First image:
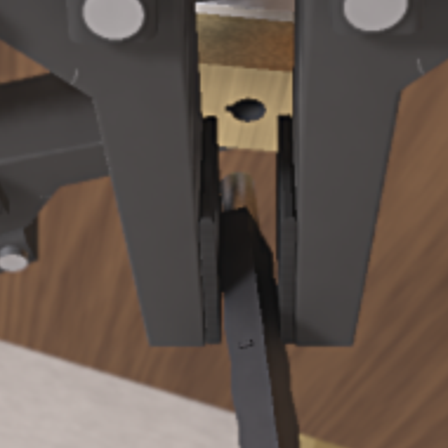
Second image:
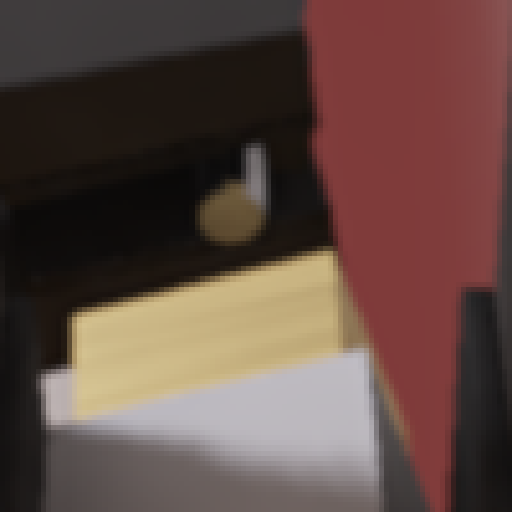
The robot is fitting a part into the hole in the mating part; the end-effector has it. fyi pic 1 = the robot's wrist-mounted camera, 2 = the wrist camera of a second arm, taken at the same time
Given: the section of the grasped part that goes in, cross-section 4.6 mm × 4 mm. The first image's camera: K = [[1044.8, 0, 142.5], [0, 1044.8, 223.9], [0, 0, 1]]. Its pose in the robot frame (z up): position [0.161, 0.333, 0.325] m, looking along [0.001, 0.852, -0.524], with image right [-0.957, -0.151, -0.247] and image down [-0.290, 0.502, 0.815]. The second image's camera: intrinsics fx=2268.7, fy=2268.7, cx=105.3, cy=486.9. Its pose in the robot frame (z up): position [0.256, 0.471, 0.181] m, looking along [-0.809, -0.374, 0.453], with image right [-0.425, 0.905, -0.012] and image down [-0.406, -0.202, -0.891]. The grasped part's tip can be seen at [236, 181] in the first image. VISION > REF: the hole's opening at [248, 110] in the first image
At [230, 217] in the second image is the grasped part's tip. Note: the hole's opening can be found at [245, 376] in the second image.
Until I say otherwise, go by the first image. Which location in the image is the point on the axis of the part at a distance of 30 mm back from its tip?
[267, 421]
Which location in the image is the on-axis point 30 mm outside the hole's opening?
[248, 324]
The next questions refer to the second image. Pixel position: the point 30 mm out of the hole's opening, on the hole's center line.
[223, 21]
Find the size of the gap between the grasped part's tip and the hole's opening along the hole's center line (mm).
11.2 mm
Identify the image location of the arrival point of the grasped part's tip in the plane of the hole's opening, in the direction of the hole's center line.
[239, 361]
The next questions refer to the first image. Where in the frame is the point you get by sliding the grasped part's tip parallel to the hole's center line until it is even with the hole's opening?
[237, 109]
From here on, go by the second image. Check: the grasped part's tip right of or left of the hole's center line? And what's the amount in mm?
Left, 0.3 mm
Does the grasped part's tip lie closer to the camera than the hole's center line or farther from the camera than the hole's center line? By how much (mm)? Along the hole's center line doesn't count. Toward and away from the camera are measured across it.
Closer, 1.3 mm
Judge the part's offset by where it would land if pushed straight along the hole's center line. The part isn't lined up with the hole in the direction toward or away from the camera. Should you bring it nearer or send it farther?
Farther
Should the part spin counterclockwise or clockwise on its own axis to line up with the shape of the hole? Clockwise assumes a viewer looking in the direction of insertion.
Clockwise
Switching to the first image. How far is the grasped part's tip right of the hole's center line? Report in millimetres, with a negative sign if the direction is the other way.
-1.3
